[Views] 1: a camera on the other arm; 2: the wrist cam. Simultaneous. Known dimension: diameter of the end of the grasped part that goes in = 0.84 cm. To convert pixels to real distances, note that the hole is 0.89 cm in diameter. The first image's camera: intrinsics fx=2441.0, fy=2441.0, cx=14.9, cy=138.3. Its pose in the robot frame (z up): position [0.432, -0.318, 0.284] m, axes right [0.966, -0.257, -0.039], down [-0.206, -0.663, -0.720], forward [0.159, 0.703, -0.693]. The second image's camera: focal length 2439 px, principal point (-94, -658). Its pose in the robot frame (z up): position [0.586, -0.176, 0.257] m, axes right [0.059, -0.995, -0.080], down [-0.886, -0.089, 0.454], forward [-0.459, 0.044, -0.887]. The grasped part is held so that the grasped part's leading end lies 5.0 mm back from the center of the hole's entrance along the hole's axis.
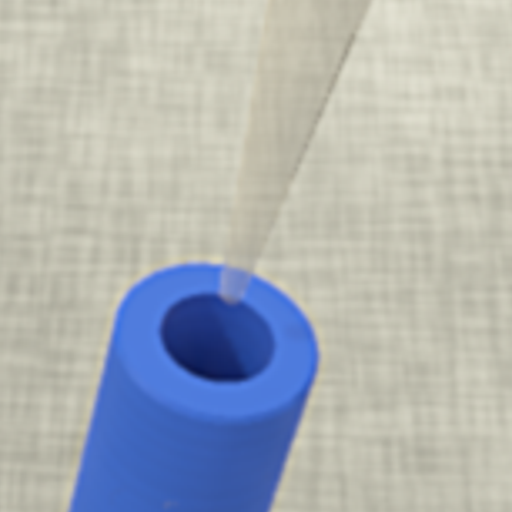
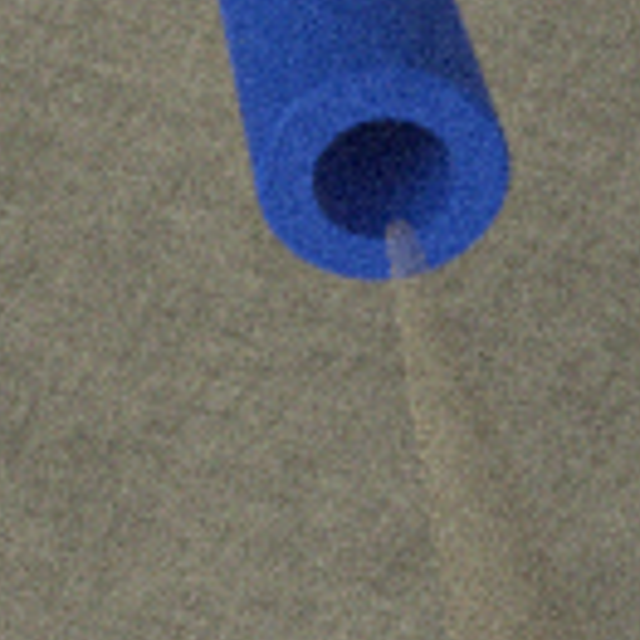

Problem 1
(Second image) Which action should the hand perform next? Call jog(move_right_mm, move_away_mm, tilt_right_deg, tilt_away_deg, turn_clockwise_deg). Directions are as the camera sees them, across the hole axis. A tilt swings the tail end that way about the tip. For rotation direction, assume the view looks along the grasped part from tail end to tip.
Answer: jog(0.0, 0.0, 0, 0, 0)
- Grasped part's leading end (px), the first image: (230, 293)
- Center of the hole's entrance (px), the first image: (217, 337)
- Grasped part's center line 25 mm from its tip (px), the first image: (303, 49)
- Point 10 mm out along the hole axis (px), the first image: (243, 248)
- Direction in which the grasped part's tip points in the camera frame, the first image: [-0.13, 0.69, 0.71]
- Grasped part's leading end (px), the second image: (399, 232)
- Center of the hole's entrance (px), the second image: (384, 179)
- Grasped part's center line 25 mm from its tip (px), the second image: (495, 563)
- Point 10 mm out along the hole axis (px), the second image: (415, 290)
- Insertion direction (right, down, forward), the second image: [0.01, -0.32, 0.95]
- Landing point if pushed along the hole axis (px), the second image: (384, 178)
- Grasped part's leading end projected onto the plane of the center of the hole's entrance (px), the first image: (218, 337)

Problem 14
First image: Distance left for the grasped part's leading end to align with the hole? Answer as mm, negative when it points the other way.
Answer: 0.0
